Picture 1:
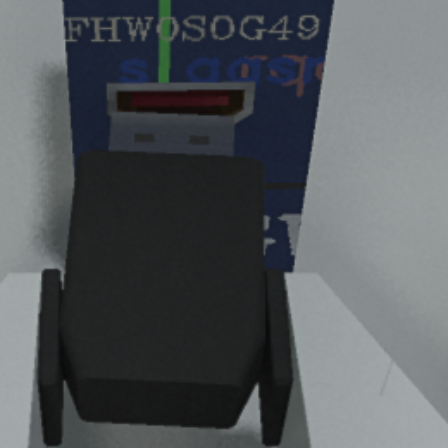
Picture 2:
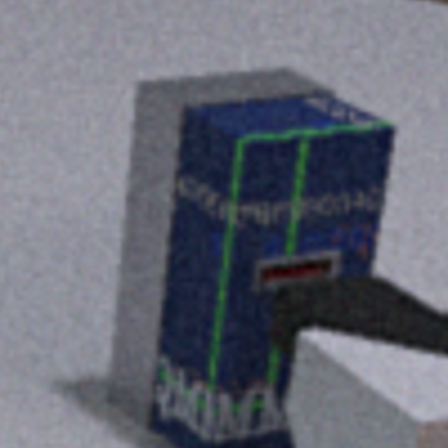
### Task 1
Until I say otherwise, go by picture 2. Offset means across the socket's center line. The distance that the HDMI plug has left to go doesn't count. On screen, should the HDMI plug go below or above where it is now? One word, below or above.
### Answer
above
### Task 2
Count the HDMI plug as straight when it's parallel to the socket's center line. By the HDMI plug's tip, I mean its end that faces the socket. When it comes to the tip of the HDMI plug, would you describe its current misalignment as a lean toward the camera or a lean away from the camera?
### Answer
Away
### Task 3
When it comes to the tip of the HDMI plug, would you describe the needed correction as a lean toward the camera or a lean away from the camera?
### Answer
Toward
